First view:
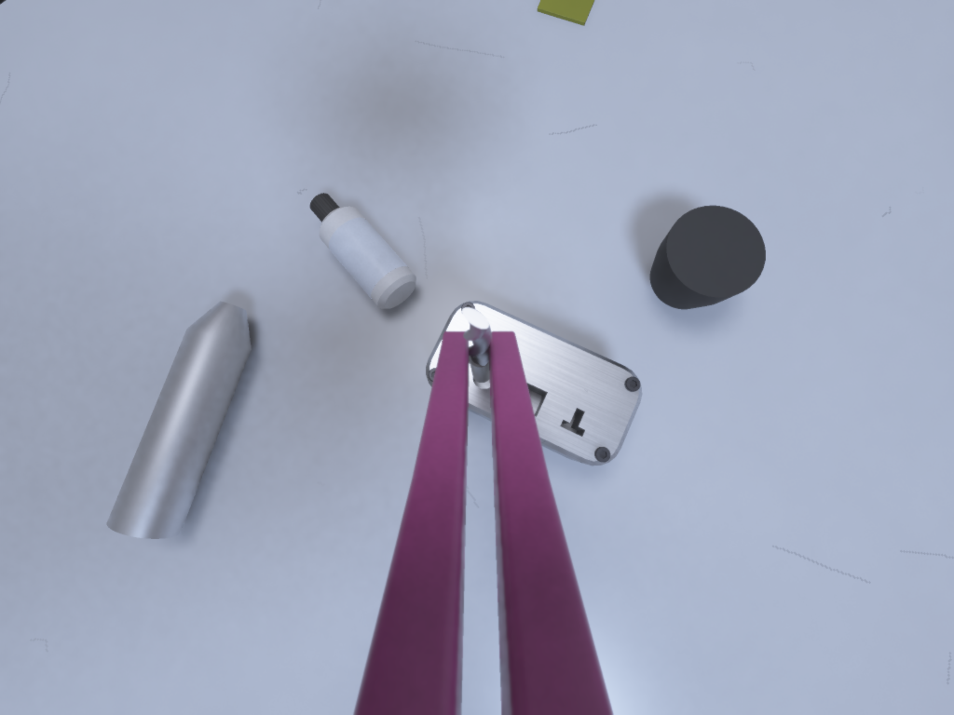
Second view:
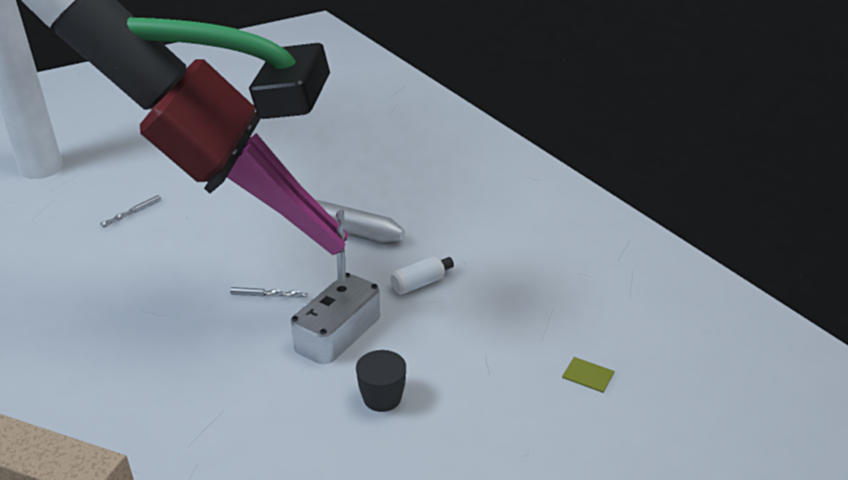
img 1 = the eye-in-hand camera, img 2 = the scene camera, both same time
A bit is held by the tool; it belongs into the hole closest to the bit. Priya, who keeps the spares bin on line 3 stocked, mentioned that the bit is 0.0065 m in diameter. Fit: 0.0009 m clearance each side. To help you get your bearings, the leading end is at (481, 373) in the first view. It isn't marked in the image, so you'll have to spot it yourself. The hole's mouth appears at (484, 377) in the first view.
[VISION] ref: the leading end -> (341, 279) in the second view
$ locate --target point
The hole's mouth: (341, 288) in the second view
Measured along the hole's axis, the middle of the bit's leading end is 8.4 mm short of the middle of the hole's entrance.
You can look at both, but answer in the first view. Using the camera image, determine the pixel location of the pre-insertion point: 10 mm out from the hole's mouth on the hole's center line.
(483, 373)
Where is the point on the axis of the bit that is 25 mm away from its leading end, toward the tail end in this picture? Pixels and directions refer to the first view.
(480, 358)
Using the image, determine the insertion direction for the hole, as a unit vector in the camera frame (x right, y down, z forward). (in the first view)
[0.03, 0.17, 0.98]
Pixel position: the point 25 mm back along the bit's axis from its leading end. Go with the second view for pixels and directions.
(340, 253)
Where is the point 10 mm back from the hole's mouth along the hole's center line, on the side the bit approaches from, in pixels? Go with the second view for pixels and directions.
(340, 278)
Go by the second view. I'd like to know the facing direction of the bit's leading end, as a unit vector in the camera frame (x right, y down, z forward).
[-0.04, 0.82, 0.58]
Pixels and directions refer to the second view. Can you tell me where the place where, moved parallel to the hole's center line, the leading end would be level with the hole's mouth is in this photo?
(342, 288)
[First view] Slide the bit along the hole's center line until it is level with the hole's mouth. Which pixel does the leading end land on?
(482, 376)
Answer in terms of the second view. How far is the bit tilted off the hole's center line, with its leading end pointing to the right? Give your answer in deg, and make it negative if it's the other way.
-2
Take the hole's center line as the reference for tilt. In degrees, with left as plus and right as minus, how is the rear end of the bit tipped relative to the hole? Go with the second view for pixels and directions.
-2°
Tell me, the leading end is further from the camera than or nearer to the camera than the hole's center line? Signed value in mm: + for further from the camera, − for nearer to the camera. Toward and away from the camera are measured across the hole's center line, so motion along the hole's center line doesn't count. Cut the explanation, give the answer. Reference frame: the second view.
0.6
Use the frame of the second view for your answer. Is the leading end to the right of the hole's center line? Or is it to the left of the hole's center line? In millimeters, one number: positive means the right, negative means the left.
0.3
